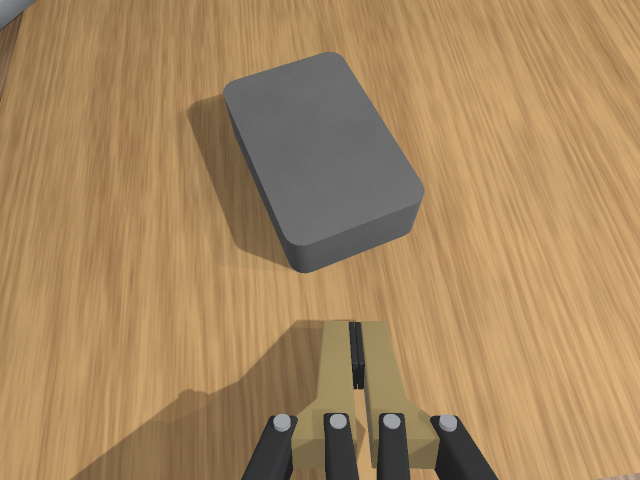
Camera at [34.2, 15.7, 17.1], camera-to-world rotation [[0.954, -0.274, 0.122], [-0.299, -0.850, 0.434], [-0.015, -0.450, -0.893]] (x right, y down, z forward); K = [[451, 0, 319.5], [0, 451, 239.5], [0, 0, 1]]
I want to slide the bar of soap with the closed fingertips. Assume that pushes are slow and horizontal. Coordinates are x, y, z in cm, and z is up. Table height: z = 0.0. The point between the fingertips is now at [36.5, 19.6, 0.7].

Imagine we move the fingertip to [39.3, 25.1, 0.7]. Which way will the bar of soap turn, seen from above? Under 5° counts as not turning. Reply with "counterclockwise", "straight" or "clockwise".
counterclockwise
